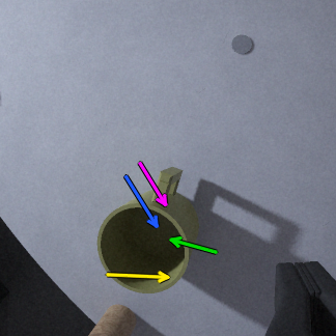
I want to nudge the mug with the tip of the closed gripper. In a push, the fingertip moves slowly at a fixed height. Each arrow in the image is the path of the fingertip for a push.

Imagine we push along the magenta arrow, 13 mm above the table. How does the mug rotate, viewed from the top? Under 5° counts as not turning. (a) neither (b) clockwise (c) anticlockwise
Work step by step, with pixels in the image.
The push goes from (140, 163) to (165, 204).
In the image, it goes mostly down.
The center of mass is at (156, 228). Projected to the push's height, it's at (161, 222).
The push's line passes right of the center of mass.
Pushing down, right of the center of mass, turns it clockwise.
Answer: b
